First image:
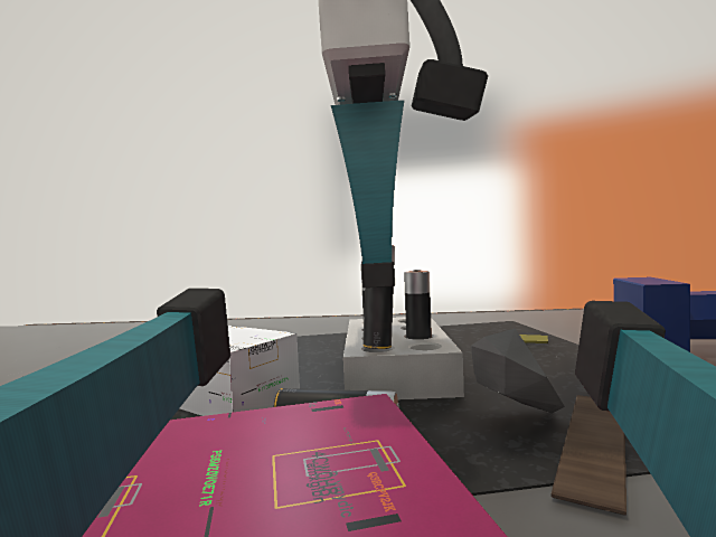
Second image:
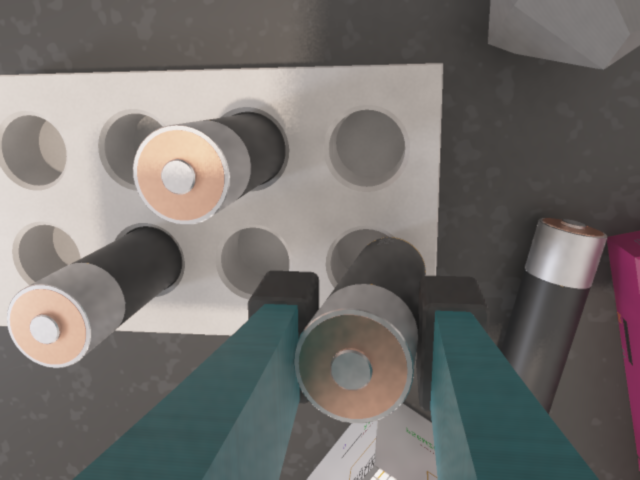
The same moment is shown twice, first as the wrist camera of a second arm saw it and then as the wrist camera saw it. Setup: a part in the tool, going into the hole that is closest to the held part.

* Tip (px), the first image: (377, 346)
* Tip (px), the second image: (390, 271)
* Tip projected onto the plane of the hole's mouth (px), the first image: (377, 350)
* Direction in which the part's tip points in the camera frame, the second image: [0.21, -0.17, 0.96]
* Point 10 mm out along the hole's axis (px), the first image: (377, 333)
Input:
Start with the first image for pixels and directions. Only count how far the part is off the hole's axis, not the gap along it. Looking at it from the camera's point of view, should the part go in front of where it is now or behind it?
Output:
behind
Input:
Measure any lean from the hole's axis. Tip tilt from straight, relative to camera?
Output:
4° toward the camera.
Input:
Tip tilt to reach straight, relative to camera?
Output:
4° away from the camera.
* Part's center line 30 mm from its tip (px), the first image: (378, 299)
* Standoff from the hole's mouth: 2.5 mm
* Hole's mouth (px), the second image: (366, 265)
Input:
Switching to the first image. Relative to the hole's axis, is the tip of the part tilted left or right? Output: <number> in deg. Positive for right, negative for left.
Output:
-5
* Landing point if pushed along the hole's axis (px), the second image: (390, 268)
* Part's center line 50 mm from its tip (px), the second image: (365, 334)
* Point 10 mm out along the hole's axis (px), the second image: (363, 277)
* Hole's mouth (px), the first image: (377, 348)
